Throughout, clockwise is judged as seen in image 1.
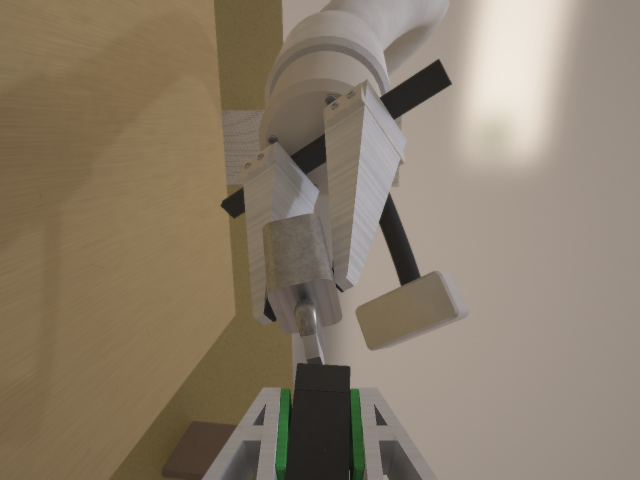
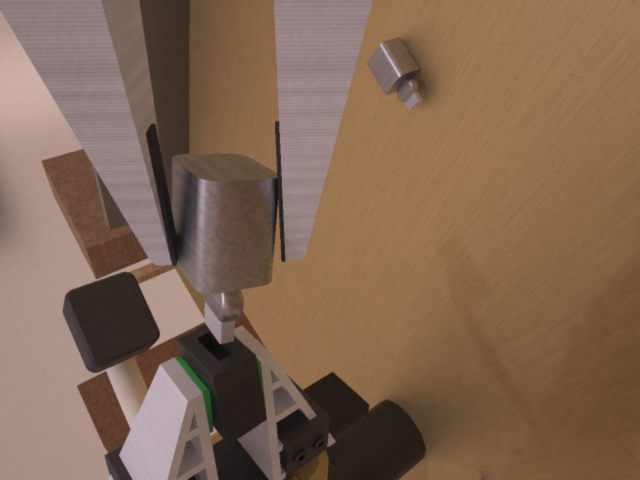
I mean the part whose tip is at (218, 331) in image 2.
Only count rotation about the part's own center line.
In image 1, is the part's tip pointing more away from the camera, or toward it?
toward

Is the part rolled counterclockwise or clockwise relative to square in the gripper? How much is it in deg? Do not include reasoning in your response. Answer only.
clockwise, 28.1 degrees

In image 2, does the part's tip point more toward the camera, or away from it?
away

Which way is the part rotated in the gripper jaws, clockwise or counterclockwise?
clockwise
